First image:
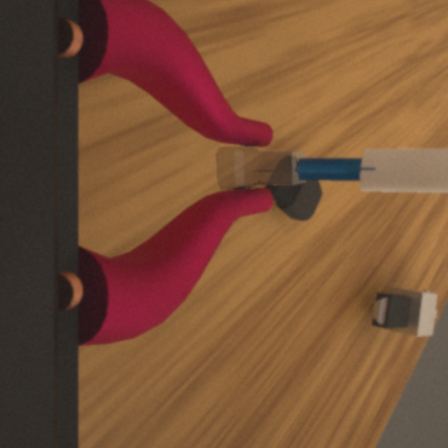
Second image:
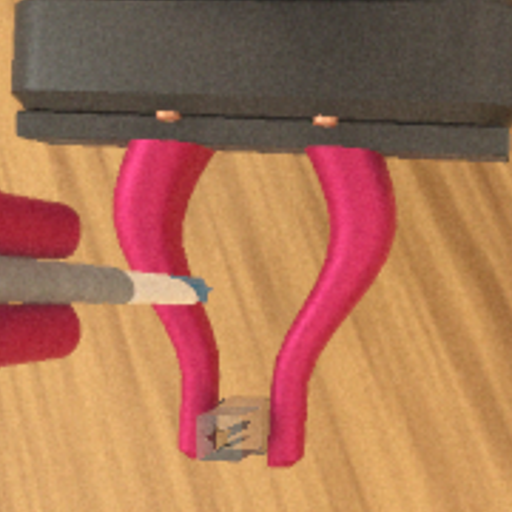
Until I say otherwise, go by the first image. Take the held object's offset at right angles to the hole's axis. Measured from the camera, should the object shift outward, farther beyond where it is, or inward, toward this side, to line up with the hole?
Outward
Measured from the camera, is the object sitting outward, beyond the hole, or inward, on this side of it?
Inward
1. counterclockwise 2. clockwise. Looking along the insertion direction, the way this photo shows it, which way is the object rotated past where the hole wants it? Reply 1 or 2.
2
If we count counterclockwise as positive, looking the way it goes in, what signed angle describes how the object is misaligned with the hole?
-25°
